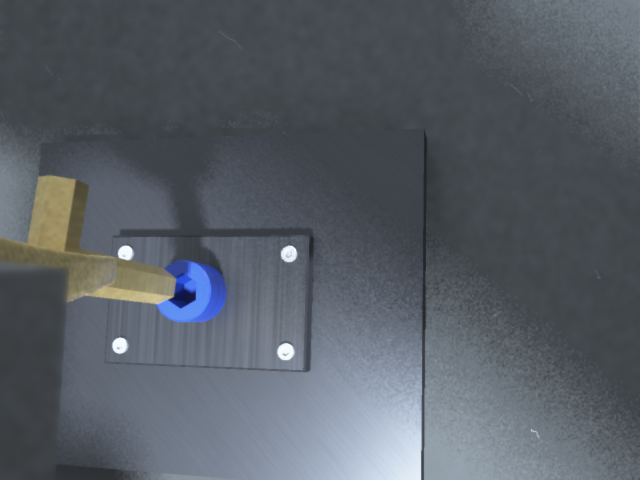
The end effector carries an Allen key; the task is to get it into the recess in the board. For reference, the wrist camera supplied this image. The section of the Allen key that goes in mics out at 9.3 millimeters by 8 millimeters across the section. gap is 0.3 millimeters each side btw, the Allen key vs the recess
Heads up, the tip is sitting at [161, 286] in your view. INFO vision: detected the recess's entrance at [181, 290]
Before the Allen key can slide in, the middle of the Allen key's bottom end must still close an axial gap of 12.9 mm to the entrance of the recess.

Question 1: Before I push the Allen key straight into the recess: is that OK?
No. Twist the Allen key 5.0° anticlockwise, as seen from its tail end. Shift the Allen key 0.6 mm toward the bottom of the picture. Then slide it straight in.
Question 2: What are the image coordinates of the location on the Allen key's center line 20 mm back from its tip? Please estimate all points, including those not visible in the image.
[122, 279]
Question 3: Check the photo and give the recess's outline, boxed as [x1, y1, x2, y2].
[166, 273, 196, 307]
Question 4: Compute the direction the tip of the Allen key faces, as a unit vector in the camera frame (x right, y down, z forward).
[0.22, 0.14, 0.96]
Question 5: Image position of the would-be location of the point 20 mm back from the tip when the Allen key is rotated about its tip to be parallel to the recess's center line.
[121, 281]
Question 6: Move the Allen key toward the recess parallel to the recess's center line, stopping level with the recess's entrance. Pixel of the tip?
[182, 288]
